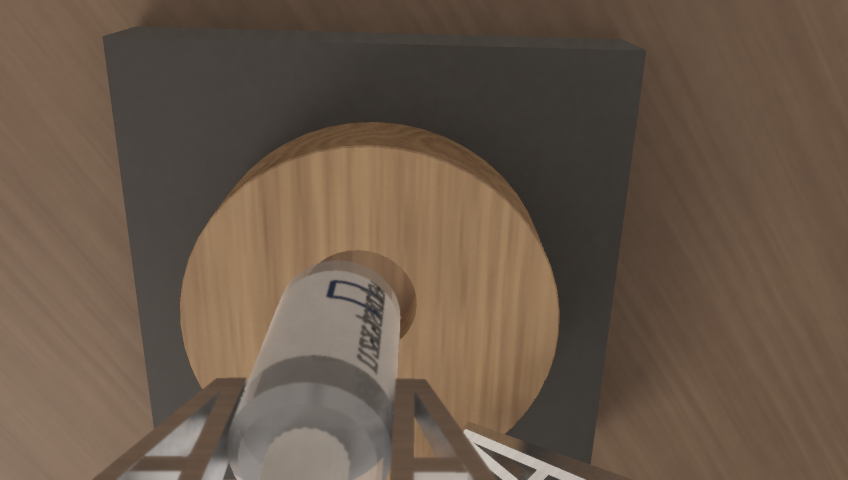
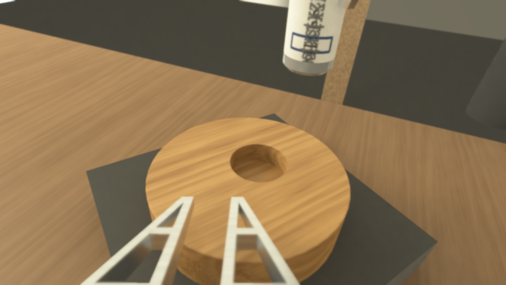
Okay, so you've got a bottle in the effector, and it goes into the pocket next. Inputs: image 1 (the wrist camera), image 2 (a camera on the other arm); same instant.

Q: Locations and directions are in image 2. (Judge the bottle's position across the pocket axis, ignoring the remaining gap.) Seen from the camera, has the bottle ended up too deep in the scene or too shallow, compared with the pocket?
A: Too deep
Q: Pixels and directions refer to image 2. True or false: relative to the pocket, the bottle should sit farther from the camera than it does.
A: False
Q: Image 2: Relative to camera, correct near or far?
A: Near
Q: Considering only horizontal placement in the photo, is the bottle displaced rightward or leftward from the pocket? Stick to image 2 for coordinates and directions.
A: It's displaced rightward.
